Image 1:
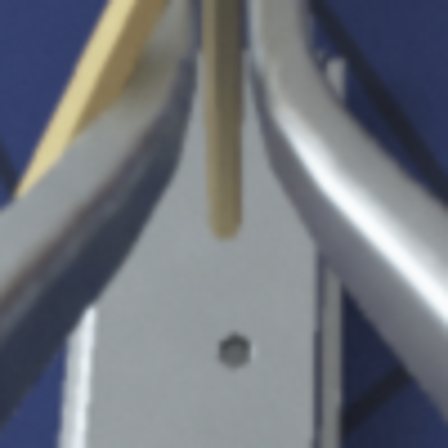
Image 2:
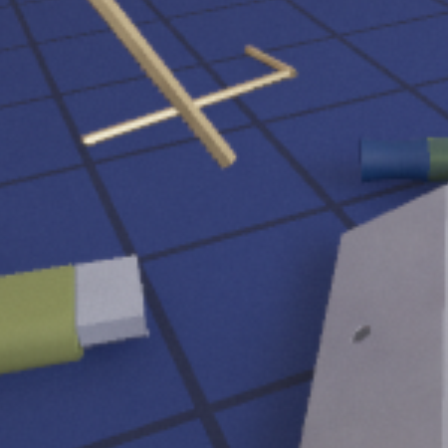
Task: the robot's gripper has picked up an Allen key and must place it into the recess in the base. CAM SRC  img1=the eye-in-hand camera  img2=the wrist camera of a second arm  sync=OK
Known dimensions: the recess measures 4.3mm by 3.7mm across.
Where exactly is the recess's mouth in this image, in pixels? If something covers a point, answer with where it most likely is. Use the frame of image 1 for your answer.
[235, 351]
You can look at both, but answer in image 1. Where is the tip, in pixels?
[224, 226]
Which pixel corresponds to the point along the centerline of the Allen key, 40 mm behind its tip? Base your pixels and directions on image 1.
[223, 68]
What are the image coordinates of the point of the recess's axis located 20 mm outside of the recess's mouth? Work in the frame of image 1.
[236, 303]
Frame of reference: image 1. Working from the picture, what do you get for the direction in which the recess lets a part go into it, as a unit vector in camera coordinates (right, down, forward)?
[-0.02, 0.49, 0.87]
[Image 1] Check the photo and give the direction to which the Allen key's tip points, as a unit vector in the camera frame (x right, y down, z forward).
[-0.02, 0.49, 0.87]
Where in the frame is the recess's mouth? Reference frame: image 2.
[361, 333]
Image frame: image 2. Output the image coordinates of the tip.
[229, 162]
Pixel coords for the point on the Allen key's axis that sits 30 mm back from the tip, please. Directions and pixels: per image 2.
[114, 17]
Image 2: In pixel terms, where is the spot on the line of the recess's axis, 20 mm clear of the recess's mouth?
[299, 256]
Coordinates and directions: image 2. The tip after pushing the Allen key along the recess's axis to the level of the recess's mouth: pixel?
[366, 336]
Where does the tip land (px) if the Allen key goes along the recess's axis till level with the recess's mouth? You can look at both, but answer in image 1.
[225, 338]
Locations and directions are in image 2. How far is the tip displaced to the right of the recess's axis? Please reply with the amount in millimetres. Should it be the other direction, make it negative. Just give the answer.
0.4
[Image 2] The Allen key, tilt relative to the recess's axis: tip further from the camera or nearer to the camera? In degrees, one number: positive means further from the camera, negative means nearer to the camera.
0
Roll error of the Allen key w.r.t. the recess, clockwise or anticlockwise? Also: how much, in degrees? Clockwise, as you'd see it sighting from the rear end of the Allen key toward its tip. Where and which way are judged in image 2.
Unclear from this view: somewhere between 39 deg clockwise and 1 deg clockwise. A closer look or another angle would help.
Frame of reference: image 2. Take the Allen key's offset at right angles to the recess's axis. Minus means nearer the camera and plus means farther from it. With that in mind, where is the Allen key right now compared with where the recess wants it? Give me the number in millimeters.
-1.9 mm
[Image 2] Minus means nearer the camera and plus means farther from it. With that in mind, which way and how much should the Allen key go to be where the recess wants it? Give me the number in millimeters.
+1.9 mm
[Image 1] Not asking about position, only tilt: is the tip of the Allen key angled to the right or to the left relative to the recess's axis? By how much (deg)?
0 deg
